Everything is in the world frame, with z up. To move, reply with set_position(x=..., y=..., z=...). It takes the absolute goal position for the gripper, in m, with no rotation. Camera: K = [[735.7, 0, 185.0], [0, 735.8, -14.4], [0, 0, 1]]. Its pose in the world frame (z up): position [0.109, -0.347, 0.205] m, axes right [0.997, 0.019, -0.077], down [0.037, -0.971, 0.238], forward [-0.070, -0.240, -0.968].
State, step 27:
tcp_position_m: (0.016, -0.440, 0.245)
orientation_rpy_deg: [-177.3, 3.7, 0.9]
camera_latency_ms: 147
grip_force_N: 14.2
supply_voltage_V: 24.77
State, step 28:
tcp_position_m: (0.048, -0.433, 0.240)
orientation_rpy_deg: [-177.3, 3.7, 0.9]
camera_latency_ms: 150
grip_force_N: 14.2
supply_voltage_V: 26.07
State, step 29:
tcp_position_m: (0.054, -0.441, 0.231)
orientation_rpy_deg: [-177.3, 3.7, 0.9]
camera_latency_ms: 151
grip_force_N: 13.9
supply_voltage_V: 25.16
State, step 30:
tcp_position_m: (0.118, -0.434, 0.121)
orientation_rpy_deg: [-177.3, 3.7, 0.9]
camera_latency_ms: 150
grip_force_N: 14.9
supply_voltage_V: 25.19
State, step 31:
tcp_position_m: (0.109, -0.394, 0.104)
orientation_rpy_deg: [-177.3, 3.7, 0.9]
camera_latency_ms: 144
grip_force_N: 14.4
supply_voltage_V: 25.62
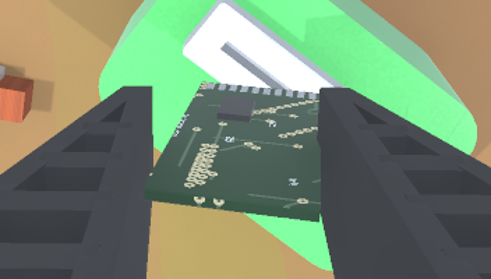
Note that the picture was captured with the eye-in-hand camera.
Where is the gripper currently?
(0.109, -0.394, 0.104)

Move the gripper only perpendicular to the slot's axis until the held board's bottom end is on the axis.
set_position(x=0.111, y=-0.396, z=0.104)

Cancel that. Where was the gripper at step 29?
(0.054, -0.441, 0.231)
